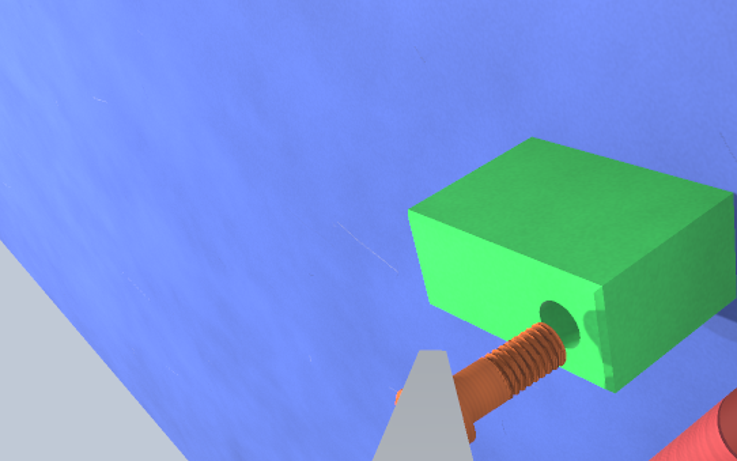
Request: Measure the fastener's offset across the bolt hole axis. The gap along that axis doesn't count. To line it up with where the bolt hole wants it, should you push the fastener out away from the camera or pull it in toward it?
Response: Push out

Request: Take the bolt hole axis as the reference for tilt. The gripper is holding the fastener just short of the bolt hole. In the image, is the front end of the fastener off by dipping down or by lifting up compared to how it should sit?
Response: down

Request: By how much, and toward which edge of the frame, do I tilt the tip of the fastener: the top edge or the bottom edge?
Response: 3° toward the top edge

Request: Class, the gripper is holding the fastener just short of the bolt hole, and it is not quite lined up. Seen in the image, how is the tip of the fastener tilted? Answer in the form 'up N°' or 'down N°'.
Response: down 3°

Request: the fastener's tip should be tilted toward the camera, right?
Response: no

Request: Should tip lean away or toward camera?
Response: away
